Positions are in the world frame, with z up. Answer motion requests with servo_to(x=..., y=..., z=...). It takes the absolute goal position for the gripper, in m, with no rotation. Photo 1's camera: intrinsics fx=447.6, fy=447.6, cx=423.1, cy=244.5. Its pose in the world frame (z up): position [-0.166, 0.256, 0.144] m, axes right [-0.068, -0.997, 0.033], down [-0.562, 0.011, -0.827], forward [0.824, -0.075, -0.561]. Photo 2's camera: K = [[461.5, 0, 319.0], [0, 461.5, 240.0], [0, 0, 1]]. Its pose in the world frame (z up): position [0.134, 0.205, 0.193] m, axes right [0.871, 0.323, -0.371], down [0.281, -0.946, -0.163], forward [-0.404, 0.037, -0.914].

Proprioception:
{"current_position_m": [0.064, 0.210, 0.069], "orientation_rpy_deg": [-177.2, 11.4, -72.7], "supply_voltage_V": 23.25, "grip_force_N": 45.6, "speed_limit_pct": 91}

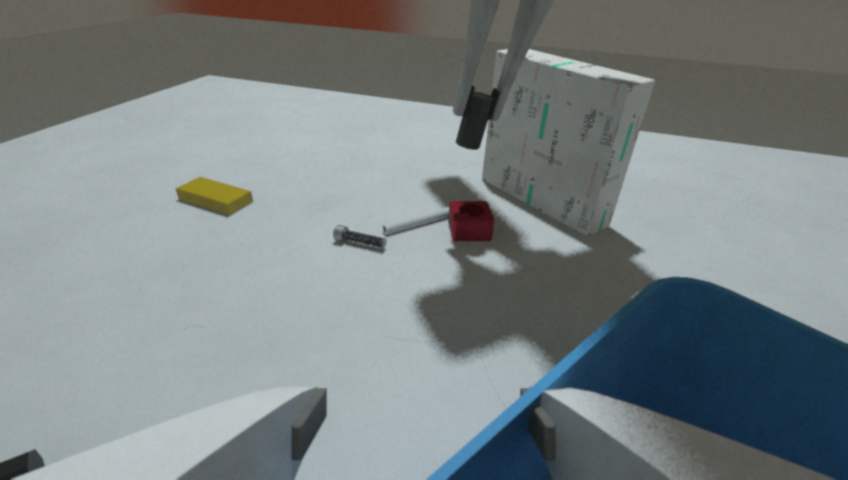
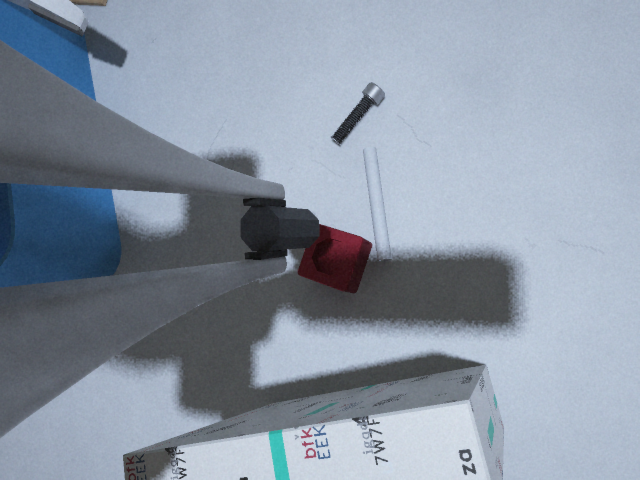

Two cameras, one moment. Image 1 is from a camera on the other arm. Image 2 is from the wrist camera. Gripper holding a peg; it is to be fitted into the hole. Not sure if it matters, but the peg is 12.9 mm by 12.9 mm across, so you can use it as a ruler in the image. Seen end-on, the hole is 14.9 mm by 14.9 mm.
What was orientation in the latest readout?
[-177.2, 11.4, -72.7]

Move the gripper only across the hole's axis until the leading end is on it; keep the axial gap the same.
servo_to(x=0.061, y=0.205, z=0.069)

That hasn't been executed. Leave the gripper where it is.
servo_to(x=0.064, y=0.210, z=0.069)
